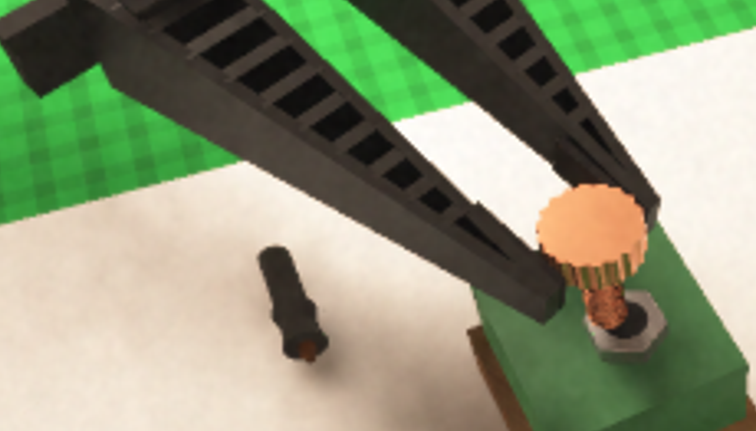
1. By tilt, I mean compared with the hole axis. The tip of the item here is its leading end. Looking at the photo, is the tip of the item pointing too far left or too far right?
It's pointing too far right.
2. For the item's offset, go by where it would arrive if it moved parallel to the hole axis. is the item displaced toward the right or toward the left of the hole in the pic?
toward the left
